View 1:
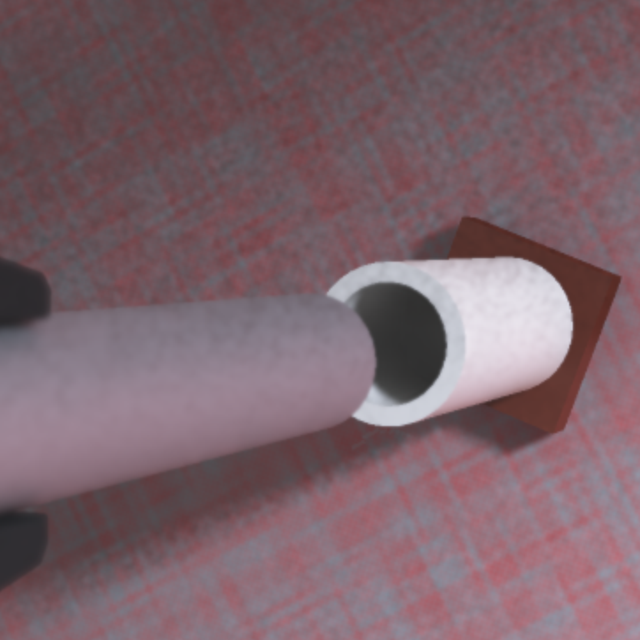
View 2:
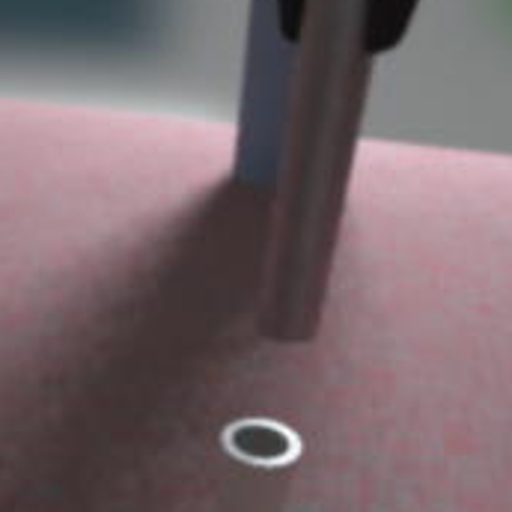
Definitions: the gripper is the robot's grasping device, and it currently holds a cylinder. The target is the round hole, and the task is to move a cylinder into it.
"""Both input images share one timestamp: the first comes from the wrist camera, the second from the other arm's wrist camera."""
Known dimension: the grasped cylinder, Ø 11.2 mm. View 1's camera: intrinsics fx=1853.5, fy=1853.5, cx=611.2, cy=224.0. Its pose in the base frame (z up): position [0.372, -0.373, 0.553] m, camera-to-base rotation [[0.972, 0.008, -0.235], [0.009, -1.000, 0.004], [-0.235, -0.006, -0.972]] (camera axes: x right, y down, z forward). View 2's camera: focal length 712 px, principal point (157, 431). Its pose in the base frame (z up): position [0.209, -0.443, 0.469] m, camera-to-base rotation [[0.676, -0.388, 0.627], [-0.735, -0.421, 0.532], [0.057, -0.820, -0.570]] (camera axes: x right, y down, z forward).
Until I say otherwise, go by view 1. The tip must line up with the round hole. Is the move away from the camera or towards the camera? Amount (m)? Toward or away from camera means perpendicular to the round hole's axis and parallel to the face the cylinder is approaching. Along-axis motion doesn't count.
away, 0.002 m
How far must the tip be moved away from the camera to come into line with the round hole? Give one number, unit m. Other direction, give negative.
0.002
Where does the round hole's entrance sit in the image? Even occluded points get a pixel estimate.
(387, 344)
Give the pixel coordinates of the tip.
(311, 361)
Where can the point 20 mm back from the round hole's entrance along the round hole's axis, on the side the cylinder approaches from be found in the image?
(303, 357)
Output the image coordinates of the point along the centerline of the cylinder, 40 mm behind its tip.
(52, 405)
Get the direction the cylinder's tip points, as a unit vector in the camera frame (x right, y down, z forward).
[0.23, 0.01, 0.97]
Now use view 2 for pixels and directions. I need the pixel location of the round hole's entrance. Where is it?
(261, 441)
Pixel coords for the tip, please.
(287, 329)
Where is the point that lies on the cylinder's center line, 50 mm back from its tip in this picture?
(344, 9)
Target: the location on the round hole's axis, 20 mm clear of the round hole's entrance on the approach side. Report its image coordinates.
(276, 352)
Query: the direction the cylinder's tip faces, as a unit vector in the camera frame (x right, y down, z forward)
[-0.06, 0.82, 0.57]
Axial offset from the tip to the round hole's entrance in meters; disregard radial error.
0.024 m
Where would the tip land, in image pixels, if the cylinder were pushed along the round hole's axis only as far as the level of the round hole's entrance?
(267, 436)
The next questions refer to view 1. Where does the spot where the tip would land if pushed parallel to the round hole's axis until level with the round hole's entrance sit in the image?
(410, 344)
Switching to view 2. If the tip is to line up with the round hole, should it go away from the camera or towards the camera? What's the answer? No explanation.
towards
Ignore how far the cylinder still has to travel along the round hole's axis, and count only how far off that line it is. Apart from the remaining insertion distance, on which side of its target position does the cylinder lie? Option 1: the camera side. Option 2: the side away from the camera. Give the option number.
2
